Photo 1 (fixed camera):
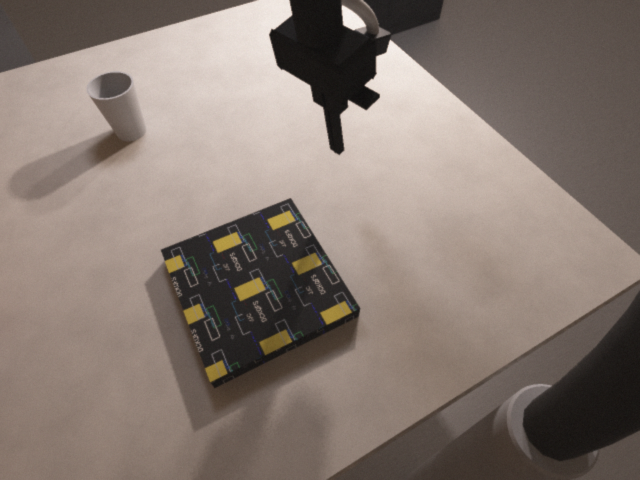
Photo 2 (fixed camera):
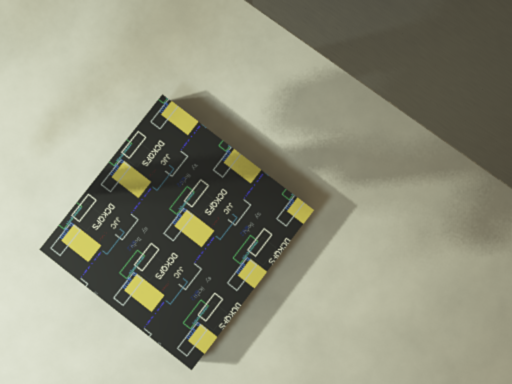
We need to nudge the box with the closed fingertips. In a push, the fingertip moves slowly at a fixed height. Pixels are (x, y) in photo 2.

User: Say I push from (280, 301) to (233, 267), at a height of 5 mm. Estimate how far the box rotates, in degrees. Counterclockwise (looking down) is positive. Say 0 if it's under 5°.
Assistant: 0
